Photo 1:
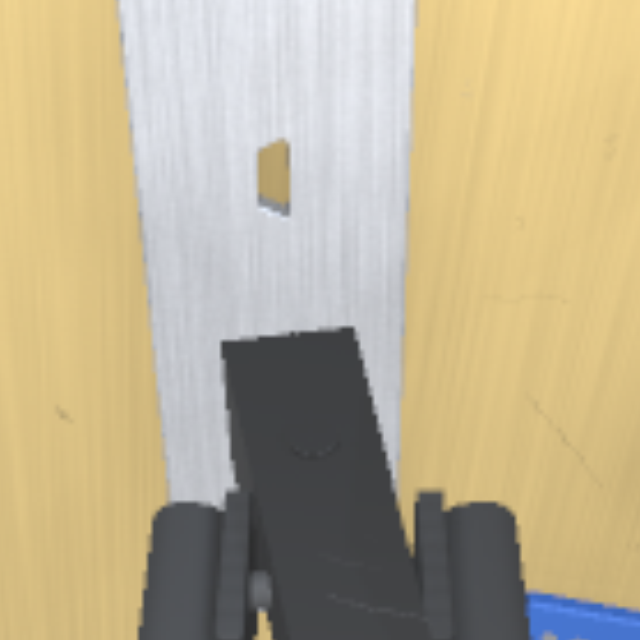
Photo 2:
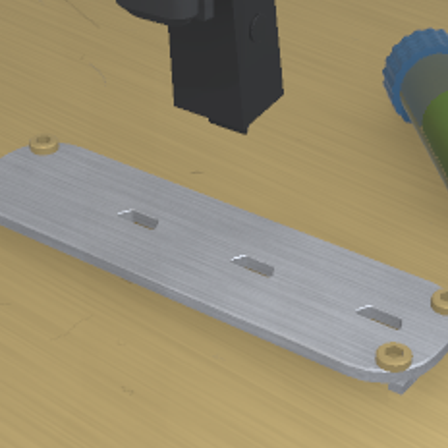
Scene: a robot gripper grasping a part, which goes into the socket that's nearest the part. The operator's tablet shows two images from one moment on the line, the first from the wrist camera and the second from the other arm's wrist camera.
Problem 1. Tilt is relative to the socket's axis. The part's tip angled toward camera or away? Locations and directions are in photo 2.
away
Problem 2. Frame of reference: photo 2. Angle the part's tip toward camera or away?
toward
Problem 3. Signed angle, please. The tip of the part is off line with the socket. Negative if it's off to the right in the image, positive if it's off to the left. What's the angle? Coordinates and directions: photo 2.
-3°
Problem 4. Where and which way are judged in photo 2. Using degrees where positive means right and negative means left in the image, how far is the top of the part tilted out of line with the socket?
-3°
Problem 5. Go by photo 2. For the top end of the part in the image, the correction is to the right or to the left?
right
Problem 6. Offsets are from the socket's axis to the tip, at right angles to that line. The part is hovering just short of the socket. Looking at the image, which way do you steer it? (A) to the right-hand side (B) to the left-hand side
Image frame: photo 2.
A
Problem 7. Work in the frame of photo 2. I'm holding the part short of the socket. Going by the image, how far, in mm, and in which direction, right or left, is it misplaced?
4.2 mm, left
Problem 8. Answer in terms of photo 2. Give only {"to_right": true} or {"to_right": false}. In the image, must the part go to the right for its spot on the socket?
{"to_right": true}
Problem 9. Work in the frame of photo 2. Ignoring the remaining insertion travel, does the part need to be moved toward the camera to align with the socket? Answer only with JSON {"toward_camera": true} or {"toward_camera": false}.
{"toward_camera": true}
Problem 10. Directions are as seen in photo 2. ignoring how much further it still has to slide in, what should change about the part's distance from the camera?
make it closer
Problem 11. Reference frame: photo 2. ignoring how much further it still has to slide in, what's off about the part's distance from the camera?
it's too far
